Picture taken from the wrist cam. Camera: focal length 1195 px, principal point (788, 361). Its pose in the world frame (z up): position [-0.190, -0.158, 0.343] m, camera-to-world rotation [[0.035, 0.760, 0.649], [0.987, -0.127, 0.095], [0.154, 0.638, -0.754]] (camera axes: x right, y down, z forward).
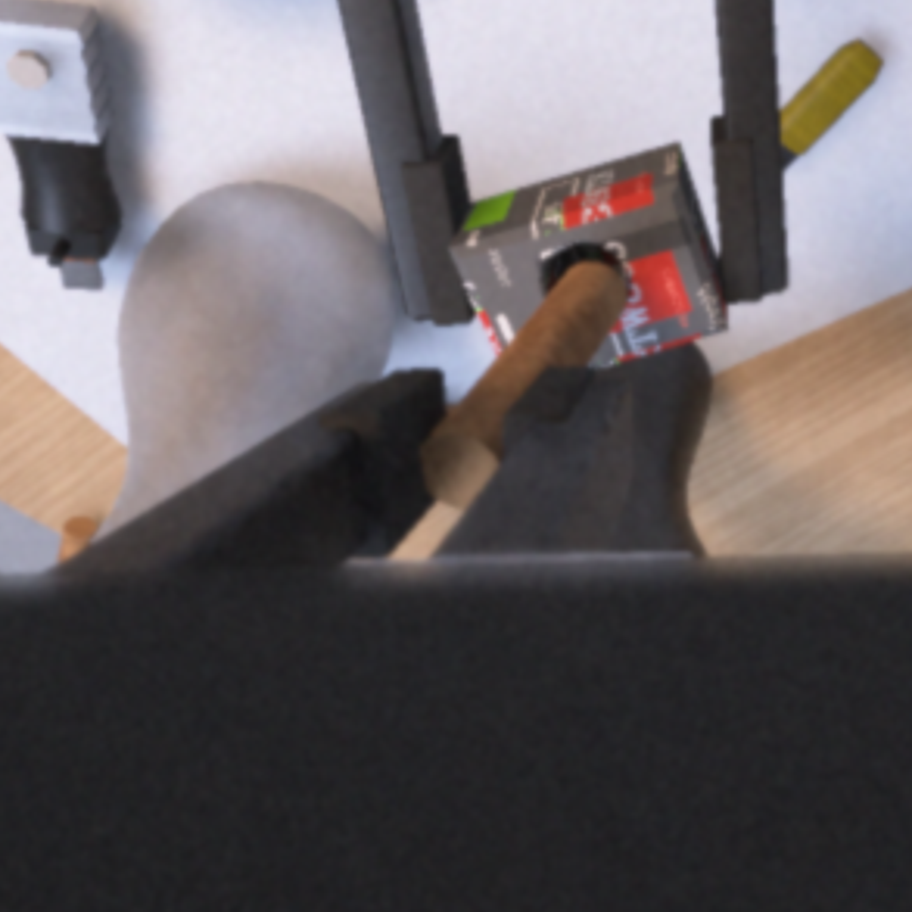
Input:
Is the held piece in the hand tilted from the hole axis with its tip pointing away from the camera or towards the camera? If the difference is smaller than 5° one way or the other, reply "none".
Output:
none
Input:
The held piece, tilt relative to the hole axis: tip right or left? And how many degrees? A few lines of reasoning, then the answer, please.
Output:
Tip at (594, 293)
50 mm back along its center line: (470, 457)
If it were straight, that would be at (565, 459)
The difference has a component of 94.1 px left
At about 8.36 px/mm, that's 94.1 / 8.36 = 11.3 mm
Its back end leans asin(11.3 / 50) = 13° that way, so its tip points right
So: 13° right
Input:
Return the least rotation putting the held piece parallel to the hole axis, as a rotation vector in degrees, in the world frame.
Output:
[-13, 1, -3]
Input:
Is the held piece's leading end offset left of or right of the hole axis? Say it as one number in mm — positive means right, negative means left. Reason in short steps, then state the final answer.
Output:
Tip at (594, 293), hole at (585, 283)
Gap along the axis ≈ 2.6 mm
Pushed straight in, it lands at (596, 287)
Its miss has a component of 10.9 px right
Scale that way ≈ 6.31 px/mm
Offset = 10.9 / 6.31 = 1.7 mm
So: 1.7
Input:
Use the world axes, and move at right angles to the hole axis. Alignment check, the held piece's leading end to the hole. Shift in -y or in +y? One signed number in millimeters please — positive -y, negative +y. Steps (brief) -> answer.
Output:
Move right ≈ -1.7 mm, along [0.28, 0.95, 0.14]
Move away from the camera ≈ -0.4 mm, along [0.93, -0.31, 0.20]
y: -1.7 × 0.95 + -0.4 × -0.31 = -1.5 mm
So: 1.5
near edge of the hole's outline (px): (592, 244)
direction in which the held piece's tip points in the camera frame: [0.16, -0.45, 0.88]
